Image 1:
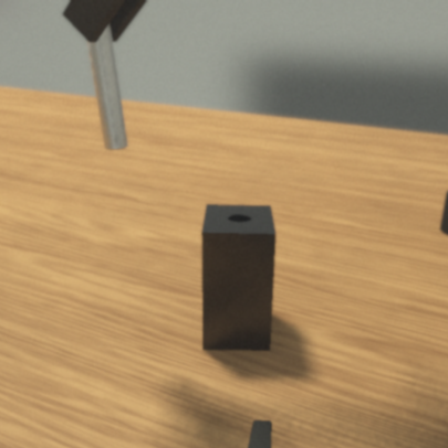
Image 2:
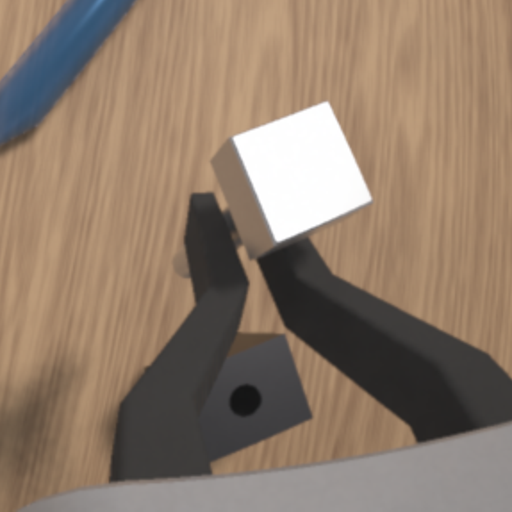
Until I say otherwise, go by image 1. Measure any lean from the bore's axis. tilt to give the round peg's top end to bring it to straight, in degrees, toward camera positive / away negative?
+2°
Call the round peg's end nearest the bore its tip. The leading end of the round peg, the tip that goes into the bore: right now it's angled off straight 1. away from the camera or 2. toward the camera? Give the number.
2
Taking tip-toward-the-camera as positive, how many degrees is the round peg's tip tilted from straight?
2 degrees
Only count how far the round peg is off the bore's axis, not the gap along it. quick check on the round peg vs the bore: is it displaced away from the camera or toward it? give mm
toward the camera, 5.1 mm
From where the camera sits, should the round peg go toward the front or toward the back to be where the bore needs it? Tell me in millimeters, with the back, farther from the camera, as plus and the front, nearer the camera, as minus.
+5.1 mm
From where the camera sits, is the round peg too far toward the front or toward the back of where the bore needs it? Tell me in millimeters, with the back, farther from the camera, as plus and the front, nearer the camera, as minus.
-5.1 mm
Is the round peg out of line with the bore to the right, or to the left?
left
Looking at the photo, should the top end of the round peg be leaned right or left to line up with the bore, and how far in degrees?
Right, 5°
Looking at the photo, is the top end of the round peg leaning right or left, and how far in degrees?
Left, 5°
